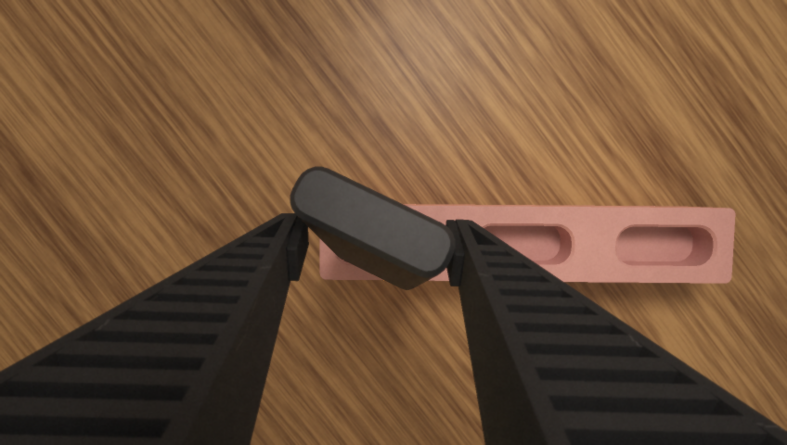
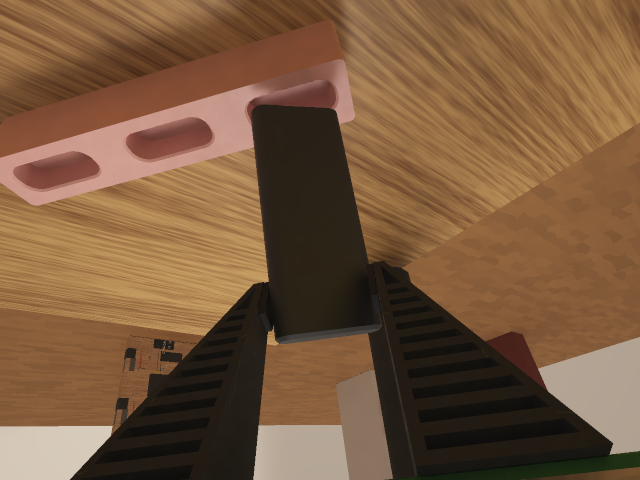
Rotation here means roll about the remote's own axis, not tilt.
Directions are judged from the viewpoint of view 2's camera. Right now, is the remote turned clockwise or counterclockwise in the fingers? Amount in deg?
24° clockwise
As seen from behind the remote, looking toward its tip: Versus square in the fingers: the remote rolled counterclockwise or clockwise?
clockwise
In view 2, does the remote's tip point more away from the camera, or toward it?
away
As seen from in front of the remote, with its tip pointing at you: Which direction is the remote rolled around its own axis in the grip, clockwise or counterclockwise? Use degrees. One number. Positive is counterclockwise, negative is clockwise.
24
